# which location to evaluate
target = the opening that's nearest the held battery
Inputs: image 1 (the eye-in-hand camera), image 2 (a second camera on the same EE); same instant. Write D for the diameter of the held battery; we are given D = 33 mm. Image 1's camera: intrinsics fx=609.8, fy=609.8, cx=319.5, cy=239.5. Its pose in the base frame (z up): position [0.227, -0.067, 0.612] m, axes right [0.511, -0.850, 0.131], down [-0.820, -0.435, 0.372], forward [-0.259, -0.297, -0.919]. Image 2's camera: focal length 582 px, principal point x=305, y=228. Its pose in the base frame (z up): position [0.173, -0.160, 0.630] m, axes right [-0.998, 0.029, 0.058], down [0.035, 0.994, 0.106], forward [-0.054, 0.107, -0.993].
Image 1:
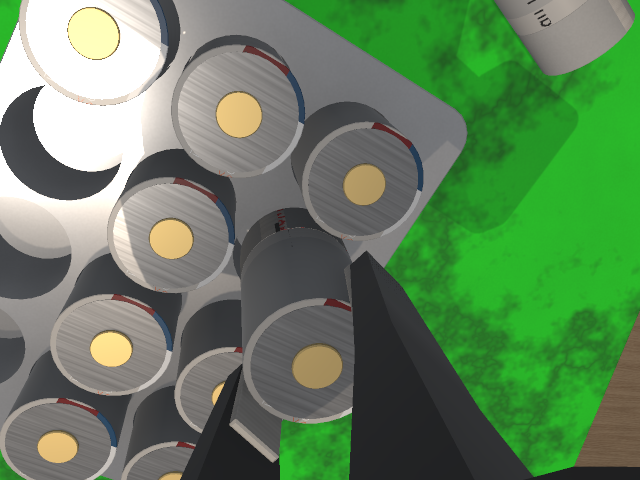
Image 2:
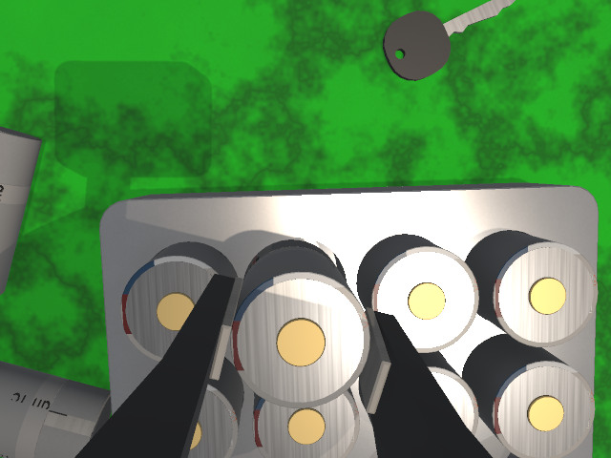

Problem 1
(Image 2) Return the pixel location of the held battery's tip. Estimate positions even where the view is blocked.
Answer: x=291, y=287

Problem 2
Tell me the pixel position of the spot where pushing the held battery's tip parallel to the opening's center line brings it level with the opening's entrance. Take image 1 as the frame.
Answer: x=291, y=249

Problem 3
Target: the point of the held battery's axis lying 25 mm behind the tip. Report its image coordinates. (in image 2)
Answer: x=294, y=305

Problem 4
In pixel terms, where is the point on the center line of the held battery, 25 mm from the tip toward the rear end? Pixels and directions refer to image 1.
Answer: x=300, y=292

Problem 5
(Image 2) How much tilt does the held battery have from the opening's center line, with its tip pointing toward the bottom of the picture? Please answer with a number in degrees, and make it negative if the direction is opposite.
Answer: 0.0

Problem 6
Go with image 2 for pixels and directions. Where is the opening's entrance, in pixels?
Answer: x=298, y=286

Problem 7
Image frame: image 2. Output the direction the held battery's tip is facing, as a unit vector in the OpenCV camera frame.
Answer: [-0.06, -0.11, 0.99]

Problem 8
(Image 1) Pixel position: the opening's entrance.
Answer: x=285, y=254

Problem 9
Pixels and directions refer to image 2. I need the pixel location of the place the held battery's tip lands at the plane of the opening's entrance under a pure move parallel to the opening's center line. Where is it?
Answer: x=291, y=284

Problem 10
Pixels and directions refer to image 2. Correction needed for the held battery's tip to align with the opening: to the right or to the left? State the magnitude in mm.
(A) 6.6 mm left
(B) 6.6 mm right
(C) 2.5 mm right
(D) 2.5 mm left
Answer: C

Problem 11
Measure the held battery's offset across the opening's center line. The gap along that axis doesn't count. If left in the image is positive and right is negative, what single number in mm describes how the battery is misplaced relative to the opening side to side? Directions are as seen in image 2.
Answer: +2.5 mm

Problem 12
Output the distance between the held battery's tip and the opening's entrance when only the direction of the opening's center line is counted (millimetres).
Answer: 5.6

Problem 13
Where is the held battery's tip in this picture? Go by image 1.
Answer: x=292, y=256

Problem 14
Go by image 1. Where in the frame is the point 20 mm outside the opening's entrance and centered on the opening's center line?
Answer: x=290, y=281
